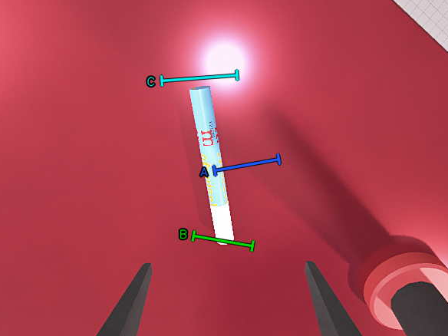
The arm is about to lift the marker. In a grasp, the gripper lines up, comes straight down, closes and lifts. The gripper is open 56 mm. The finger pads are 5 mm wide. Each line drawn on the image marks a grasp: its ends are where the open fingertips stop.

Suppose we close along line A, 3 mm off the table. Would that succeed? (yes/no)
no
